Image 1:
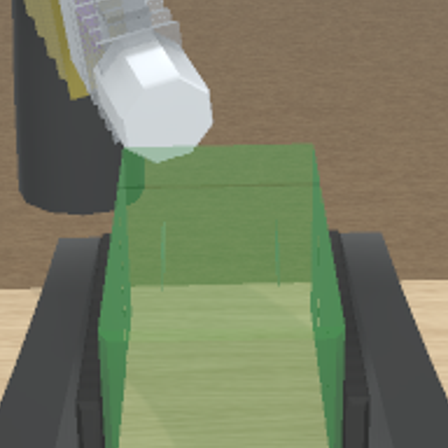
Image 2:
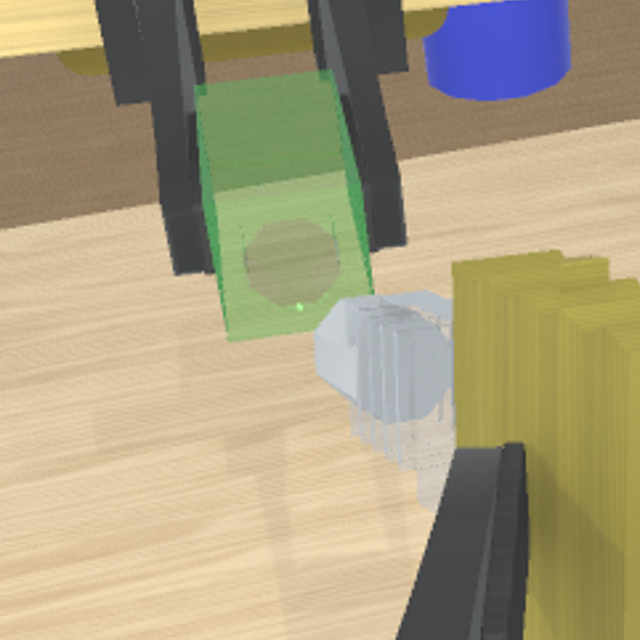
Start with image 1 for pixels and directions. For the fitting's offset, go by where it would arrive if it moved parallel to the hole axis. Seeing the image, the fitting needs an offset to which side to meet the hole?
The right
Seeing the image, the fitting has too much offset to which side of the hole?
The left
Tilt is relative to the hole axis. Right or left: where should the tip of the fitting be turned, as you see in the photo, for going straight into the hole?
left
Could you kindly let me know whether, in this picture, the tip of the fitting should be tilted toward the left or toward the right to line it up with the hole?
The tip should be tilted toward the left.
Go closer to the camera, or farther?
Farther.
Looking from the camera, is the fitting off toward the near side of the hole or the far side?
Near side
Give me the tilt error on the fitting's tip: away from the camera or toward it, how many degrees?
Away from the camera, 12°
